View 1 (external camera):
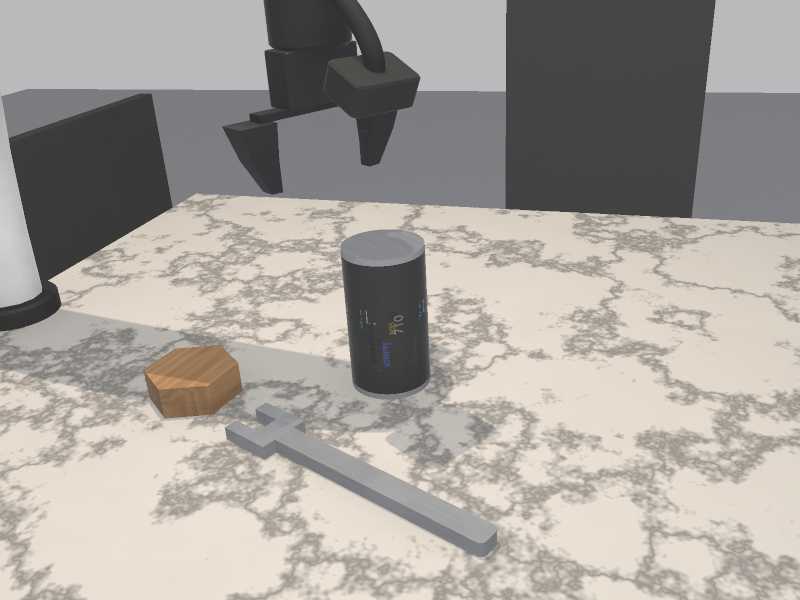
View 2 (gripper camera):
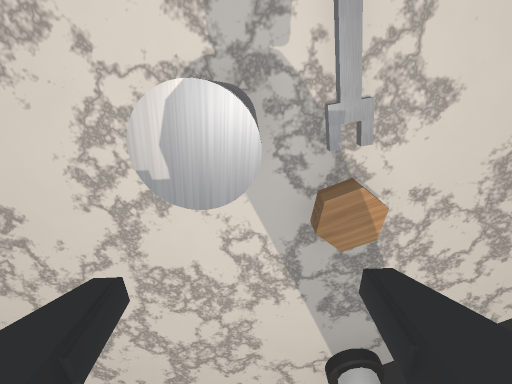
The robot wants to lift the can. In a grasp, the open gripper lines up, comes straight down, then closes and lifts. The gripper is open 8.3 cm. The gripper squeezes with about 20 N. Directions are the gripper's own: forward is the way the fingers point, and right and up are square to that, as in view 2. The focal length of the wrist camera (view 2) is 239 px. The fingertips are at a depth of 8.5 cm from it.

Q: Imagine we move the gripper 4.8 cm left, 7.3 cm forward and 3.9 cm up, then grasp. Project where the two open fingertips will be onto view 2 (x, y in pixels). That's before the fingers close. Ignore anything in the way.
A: (86, 139) and (232, 135)

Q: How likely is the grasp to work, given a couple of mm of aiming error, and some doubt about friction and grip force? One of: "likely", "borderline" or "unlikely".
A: unlikely

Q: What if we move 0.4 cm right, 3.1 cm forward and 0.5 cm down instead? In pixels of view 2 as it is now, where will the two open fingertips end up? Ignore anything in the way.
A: (168, 246) and (340, 241)

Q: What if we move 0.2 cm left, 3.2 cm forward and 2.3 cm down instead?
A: (163, 274) and (323, 268)

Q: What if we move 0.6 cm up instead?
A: (123, 276) and (362, 268)

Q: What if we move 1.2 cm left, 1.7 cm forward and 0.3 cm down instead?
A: (118, 264) and (313, 257)

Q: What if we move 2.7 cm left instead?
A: (51, 290) and (285, 282)

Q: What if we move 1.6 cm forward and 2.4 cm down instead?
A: (156, 301) and (337, 294)

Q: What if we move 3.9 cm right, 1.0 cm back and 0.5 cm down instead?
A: (237, 318) and (489, 309)
